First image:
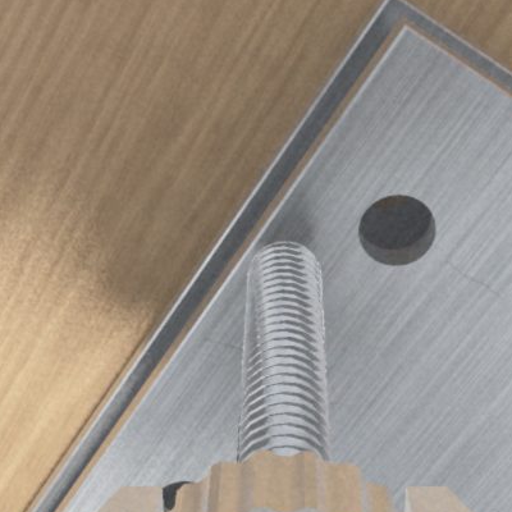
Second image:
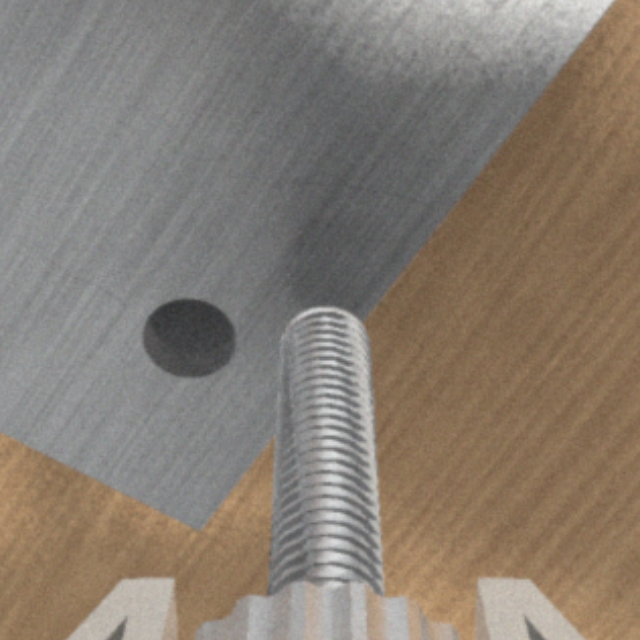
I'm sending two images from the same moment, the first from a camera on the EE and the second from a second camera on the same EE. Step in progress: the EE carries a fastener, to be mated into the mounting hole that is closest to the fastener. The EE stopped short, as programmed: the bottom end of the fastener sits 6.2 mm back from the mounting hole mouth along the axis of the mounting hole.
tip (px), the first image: (284, 271)
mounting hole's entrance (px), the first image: (397, 230)
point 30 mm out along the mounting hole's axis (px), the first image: (421, 335)
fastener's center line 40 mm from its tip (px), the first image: (284, 455)
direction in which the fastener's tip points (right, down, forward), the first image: [0.00, -0.45, 0.89]
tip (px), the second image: (325, 343)
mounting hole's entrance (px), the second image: (189, 339)
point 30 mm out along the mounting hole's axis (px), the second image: (162, 504)
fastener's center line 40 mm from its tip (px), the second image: (326, 578)
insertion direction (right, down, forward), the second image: [0.00, -0.49, 0.87]
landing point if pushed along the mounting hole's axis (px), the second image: (325, 314)
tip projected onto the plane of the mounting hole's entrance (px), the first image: (284, 252)
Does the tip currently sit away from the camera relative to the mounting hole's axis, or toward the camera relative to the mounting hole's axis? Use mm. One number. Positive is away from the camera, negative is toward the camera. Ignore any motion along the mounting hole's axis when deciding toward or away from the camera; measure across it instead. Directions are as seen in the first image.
1
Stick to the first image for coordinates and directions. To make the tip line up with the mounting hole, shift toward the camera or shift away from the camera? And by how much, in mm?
toward, 1 mm
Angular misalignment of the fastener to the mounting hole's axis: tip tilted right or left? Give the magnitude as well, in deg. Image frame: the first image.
0°
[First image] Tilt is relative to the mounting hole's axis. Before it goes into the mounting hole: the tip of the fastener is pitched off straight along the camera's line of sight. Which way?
Toward the lens
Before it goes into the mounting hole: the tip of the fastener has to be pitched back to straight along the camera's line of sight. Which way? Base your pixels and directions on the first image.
Away from the lens
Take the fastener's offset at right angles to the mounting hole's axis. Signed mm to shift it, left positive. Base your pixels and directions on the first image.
-16 mm
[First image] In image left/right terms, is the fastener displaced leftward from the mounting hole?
Yes
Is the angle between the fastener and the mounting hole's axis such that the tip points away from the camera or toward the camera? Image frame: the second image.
away
